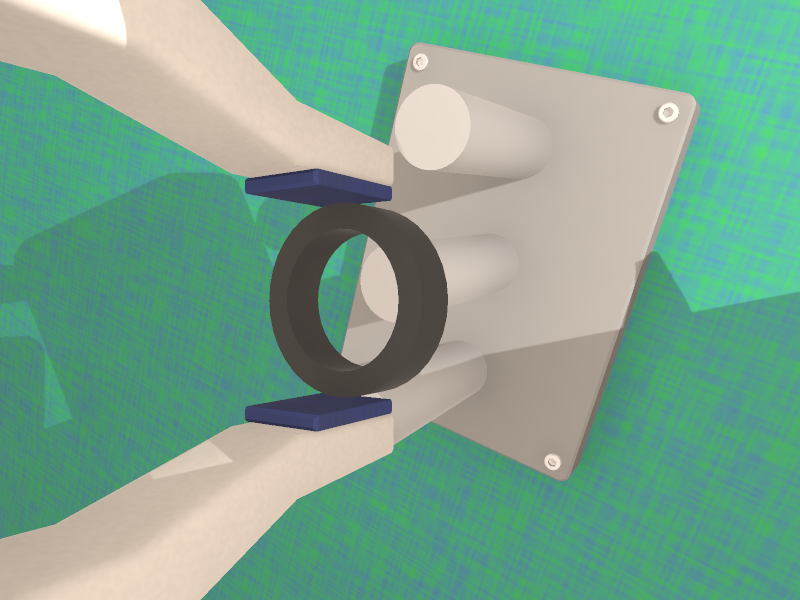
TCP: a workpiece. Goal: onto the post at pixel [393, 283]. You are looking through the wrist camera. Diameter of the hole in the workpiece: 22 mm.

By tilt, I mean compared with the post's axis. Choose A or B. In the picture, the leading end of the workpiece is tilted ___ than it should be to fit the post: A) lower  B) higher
A
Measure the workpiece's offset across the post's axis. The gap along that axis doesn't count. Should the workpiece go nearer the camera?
No
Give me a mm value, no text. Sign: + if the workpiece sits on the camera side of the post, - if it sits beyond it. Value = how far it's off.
13.8
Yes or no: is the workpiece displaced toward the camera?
Yes
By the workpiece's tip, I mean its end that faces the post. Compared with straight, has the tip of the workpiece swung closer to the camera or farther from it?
closer
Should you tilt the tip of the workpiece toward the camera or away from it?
away
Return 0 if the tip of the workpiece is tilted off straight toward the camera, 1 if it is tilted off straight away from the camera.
0
